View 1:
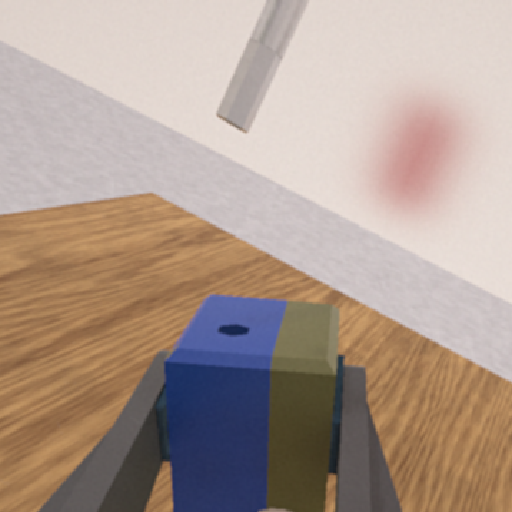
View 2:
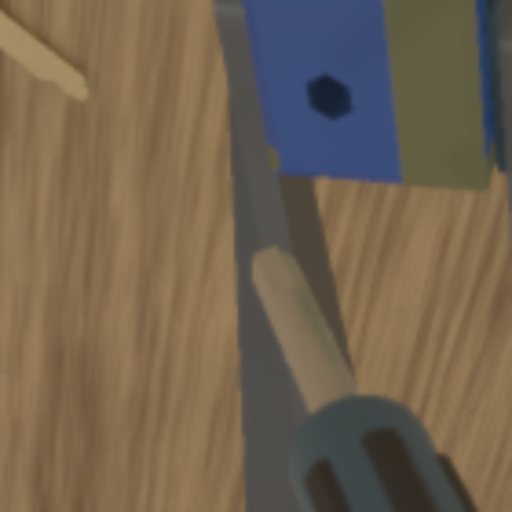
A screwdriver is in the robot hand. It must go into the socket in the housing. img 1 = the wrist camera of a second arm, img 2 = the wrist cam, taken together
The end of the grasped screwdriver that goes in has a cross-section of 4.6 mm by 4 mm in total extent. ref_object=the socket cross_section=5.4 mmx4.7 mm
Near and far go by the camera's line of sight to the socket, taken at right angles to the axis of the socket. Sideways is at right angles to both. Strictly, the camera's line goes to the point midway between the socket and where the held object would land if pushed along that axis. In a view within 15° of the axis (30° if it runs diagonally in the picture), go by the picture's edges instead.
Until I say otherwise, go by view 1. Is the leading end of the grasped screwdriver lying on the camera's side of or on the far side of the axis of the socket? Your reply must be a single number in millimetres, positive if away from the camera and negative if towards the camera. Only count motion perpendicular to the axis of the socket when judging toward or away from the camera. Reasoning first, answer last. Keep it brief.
View 1: tip at (231, 125), socket at (233, 329)
View 2: tip at (272, 267), socket at (329, 97)
Let g be the gap along the axis, d the offset away from view 1's camera, and s the offset to the right in view 1
s ≈ -0.2 mm
In view 1 it looks 26.6 mm out along the axis: 0.93 g + 0.36 d = 26.6
In view 2 it looks 16.8 mm out along the axis: 0.53 g - 0.69 d - 0.49 s = 16.8
Solving: g = 29.3 mm, d = -1.7 mm
Answer: -1.7
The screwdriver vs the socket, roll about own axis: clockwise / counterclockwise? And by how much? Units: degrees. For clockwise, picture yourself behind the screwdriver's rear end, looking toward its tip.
15° clockwise
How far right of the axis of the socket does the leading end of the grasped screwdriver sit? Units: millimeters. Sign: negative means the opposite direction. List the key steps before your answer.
Tip at (231, 125), socket at (233, 329)
Gap along the axis ≈ 29.1 mm
Pushed straight in, it lands at (232, 333)
Its miss has a component of 1.4 px left
Scale that way ≈ 6.56 px/mm
Offset = 1.4 / 6.56 = 0.2 mm
Answer: -0.2
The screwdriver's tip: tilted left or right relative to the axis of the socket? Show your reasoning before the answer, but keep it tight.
Tip at (231, 125)
10 mm back along its center line: (265, 49)
If it were straight, that would be at (231, 35)
The difference has a component of 35.3 px right
At about 8.11 px/mm, that's 35.3 / 8.11 = 4.4 mm
Its rear end leans asin(4.4 / 10) = 26° that way, so its tip points left
Answer: Left
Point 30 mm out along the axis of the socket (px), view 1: (233, 116)
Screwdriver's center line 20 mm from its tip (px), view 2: (314, 359)
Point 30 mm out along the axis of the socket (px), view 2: (267, 256)
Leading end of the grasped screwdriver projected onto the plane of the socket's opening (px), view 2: (332, 112)
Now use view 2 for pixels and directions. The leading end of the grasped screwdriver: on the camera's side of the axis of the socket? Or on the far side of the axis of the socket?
Far side
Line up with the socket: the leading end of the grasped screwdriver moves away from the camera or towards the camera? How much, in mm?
1.5 mm towards
